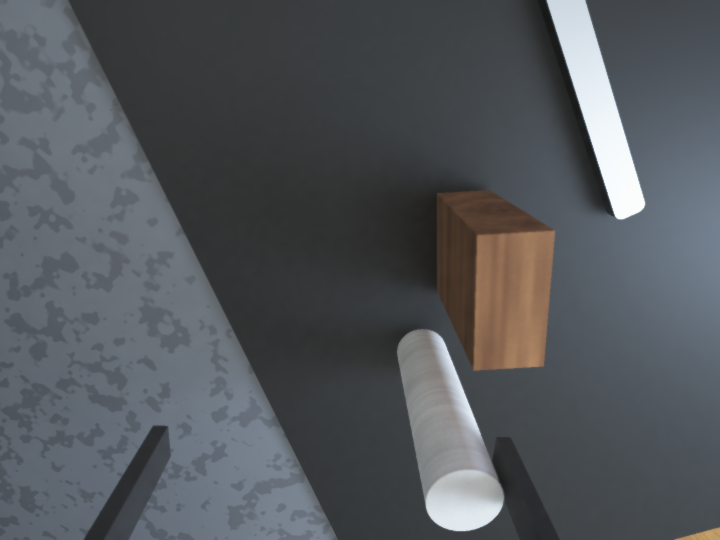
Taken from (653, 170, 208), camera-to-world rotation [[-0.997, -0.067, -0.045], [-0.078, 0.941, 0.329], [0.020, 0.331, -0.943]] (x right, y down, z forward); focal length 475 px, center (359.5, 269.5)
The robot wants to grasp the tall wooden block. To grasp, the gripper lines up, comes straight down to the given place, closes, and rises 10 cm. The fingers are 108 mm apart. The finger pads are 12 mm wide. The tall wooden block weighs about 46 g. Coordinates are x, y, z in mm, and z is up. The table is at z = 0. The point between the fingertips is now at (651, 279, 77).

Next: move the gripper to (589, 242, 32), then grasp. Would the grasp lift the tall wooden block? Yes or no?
Yes

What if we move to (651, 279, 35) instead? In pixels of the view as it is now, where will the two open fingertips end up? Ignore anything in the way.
(206, 371) and (464, 381)

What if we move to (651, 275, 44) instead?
(199, 375) and (471, 385)

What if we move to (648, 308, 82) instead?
(176, 521) and (489, 530)

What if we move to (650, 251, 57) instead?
(188, 337) and (492, 350)
